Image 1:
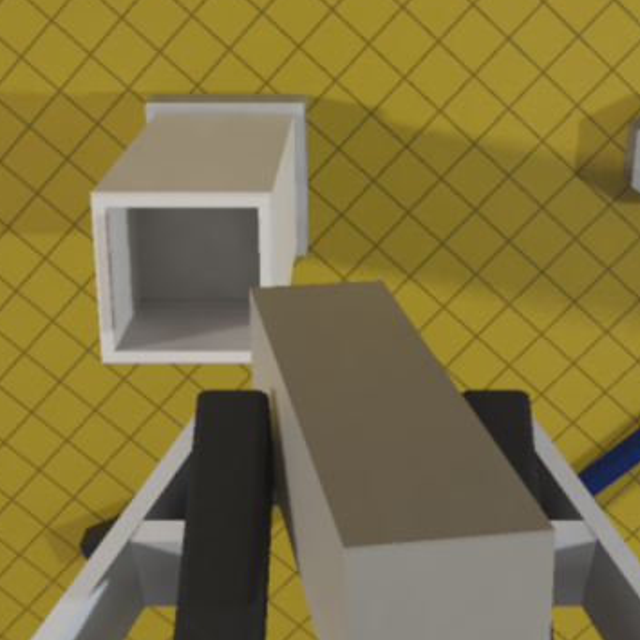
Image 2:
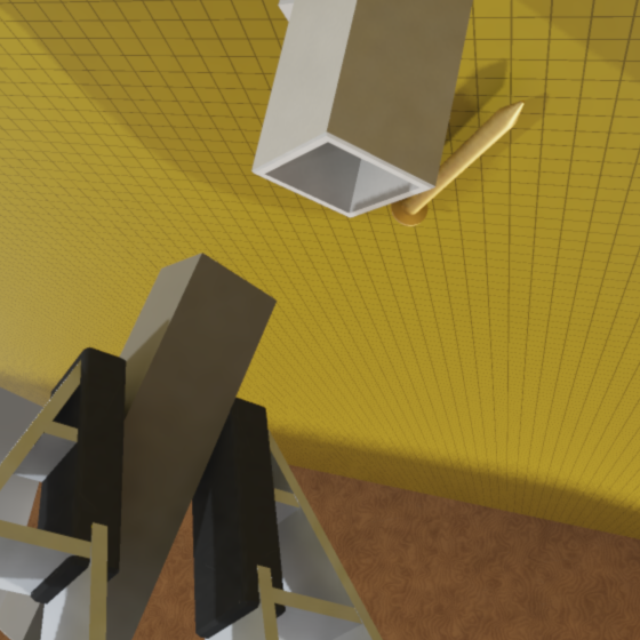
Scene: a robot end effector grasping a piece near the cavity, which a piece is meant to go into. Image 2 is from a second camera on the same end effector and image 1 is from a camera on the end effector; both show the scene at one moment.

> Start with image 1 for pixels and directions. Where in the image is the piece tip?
[317, 346]

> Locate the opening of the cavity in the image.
[185, 280]

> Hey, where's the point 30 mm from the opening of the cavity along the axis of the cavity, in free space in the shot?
[149, 363]

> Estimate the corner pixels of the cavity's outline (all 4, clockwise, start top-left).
[104, 206], [258, 206], [262, 351], [113, 351]

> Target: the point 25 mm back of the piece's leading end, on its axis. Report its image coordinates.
[357, 435]

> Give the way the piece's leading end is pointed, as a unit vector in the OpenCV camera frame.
[-0.18, -0.32, 0.93]

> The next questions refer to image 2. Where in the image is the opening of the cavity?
[339, 180]

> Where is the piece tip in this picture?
[217, 283]

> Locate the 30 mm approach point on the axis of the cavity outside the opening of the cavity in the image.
[301, 346]

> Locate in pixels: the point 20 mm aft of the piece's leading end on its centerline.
[166, 396]

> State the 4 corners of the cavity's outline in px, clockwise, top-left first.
[263, 173], [327, 141], [420, 187], [349, 213]

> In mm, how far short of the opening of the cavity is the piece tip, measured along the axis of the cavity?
25.2 mm

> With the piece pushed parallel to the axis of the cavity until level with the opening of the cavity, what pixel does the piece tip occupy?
[253, 140]

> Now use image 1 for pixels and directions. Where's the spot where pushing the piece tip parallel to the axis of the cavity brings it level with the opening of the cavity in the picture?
[323, 279]

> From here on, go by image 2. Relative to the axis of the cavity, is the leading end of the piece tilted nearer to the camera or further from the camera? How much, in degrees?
5° further

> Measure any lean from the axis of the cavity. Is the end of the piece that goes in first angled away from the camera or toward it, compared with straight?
away

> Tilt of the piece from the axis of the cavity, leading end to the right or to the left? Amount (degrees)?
9° right

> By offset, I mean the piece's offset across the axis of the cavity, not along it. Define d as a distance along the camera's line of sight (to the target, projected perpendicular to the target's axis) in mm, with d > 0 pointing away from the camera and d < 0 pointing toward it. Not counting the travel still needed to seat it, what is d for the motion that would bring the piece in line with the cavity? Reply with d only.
8.2

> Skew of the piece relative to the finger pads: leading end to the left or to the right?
Right
